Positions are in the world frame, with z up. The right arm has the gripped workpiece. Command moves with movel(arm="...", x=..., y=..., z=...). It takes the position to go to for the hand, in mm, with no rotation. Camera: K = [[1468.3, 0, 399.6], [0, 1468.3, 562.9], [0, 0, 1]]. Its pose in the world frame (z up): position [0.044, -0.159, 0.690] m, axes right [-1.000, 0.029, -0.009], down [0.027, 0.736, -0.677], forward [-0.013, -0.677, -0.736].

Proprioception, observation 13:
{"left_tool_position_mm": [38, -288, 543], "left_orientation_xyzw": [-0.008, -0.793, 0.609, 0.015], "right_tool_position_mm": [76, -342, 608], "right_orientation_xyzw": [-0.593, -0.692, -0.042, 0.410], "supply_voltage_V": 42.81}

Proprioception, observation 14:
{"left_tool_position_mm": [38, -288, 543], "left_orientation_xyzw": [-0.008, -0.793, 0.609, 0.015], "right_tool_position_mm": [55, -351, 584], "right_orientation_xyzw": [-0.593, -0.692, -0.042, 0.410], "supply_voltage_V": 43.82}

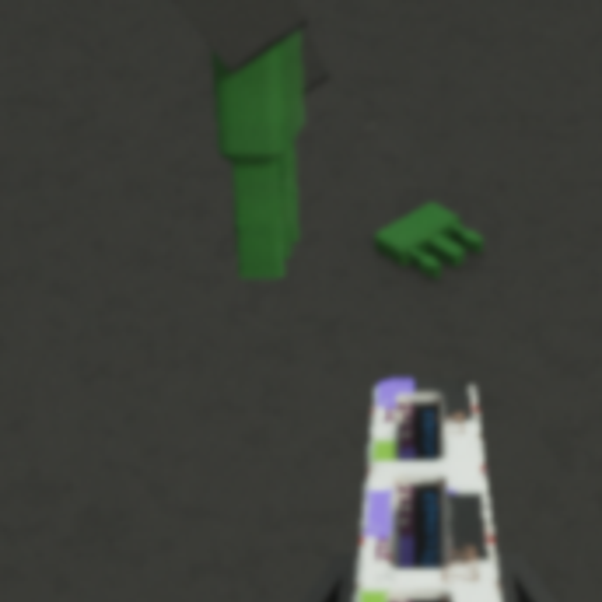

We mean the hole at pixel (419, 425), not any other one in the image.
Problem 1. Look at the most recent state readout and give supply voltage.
43.82 V

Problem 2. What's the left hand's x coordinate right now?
38

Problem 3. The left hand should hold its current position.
movel(arm="left", x=38, y=-288, z=543)
